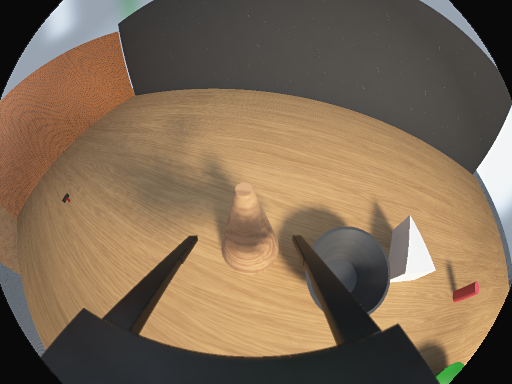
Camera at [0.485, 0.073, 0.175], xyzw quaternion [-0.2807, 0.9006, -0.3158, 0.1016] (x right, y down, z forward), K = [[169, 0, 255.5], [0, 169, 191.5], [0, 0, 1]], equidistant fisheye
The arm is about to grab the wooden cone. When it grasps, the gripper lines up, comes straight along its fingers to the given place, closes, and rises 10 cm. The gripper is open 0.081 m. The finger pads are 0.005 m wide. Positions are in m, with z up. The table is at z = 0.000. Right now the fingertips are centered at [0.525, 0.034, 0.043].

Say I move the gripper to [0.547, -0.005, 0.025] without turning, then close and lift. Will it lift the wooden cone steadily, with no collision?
Yes.
